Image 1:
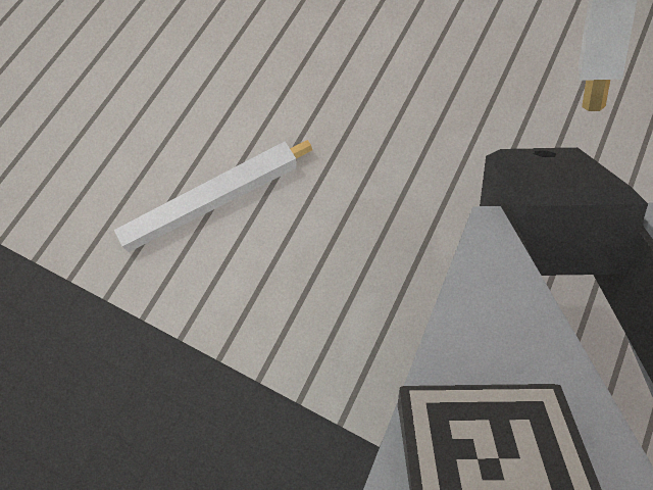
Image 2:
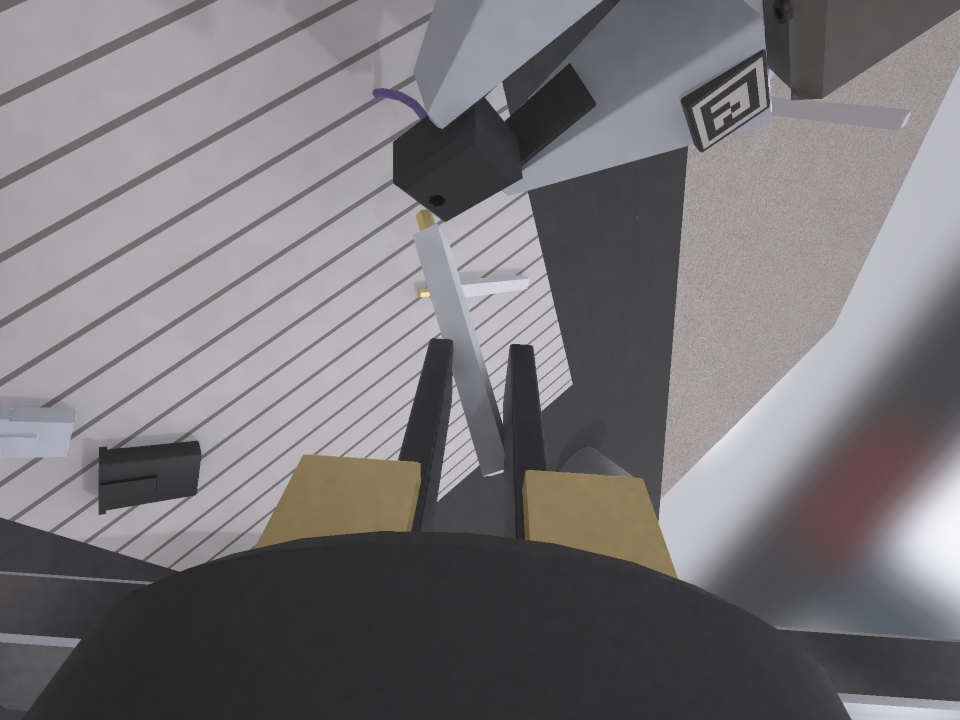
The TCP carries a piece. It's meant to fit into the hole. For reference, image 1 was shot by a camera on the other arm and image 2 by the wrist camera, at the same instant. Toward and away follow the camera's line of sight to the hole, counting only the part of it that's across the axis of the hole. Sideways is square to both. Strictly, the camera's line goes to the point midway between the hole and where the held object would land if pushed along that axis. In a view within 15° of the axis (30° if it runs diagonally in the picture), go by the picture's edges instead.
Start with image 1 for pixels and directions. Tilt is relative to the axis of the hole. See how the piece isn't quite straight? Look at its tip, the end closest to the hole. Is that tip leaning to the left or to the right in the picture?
Right

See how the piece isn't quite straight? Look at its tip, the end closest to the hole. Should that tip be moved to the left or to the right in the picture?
Left

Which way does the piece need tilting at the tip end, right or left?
Left

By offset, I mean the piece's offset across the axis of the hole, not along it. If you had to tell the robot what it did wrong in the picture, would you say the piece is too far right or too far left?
I'd say it's too far right.

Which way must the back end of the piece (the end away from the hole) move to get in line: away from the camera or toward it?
Away from the camera

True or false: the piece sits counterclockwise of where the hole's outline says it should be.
False.

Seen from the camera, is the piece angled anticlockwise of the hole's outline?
No

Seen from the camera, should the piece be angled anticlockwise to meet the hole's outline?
Yes
